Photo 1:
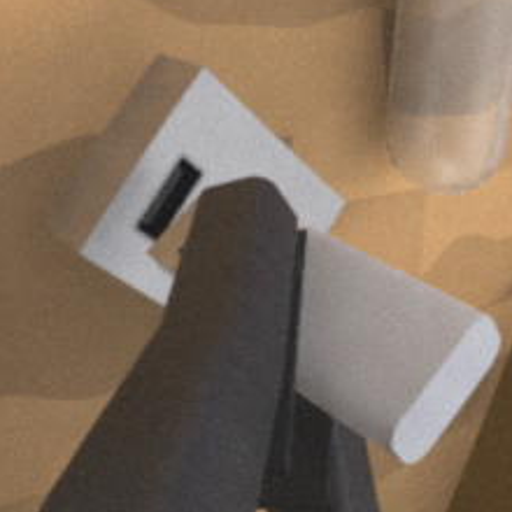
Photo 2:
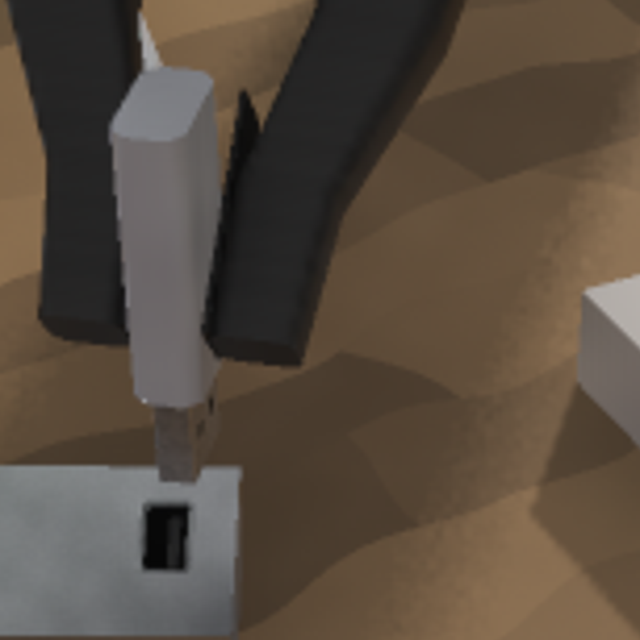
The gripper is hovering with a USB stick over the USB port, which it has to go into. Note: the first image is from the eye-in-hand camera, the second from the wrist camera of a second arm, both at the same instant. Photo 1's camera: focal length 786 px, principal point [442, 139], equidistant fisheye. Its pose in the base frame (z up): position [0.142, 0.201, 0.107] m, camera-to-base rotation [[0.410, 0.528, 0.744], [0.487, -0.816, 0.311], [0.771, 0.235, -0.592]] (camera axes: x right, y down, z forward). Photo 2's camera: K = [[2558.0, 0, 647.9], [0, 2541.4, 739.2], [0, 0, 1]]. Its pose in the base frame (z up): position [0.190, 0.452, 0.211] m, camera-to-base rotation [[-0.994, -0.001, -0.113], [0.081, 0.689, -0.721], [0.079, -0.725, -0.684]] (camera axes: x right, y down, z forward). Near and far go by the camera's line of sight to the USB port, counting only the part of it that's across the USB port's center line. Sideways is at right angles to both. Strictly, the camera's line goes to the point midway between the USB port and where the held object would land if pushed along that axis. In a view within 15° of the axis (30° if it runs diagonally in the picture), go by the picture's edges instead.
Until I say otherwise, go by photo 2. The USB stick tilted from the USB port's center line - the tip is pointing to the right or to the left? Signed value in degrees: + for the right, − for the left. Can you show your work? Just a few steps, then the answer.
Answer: Tip at [189, 455]
30 mm back along its center line: [172, 234]
If it were straight, that would be at [177, 239]
The difference has a component of 4.8 px to the left
At about 9.16 px/mm, that's 4.8 / 9.16 = 0.5 mm
Its tail end leans asin(0.5 / 30) = 1° that way, so its tip points to the right
Answer: 1

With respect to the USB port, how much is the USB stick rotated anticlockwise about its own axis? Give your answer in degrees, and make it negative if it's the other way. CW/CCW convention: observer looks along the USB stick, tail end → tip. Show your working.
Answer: Across its tip, its midline runs from [171, 453] to [208, 457]
Matched to the USB port, that would run from [170, 455] to [208, 455]
So it's rolled about 11° clockwise
Answer: -11

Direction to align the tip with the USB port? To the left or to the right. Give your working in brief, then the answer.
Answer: Tip at [189, 455], USB port at [166, 536]
Gap along the axis ≈ 10.3 mm
Pushed straight in, it lands at [193, 522]
Its miss has a component of 27.9 px to the right
Scale that way ≈ 8.39 px/mm
Offset = 27.9 / 8.39 = 3.3 mm
Answer: Left

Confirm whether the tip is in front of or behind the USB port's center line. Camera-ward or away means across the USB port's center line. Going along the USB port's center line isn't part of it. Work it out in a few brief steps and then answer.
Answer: Photo 2: tip at [189, 455], USB port at [166, 536]
Photo 1: tip at [183, 228], USB port at [169, 199]
Let g be the gap along the axis, d the offset away from photo 2's camera, and s the offset to the right in photo 2
s ≈ 3.3 mm
In photo 2 it looks 9.6 mm out along the axis: 0.78 g + 0.63 d = 9.6
In photo 1 it looks 2.5 mm across the axis (down is positive): 1.0 d - 0.02 s = 2.5
Solving: g = 10.2 mm, d = 2.6 mm
Answer: Behind

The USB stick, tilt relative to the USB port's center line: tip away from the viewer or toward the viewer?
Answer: Toward

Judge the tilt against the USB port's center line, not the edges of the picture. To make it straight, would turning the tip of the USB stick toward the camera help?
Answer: No

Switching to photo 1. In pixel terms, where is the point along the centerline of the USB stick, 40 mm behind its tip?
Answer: [403, 364]

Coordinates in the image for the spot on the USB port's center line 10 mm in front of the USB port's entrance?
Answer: [208, 221]

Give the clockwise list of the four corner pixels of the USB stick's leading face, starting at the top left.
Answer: [205, 186], [220, 207], [162, 270], [145, 251]

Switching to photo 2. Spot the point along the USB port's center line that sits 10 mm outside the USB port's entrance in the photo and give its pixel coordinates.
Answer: [162, 470]

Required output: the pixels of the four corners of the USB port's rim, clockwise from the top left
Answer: [148, 504], [189, 504], [184, 569], [141, 569]

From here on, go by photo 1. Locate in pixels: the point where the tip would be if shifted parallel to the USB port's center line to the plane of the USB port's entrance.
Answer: [145, 205]
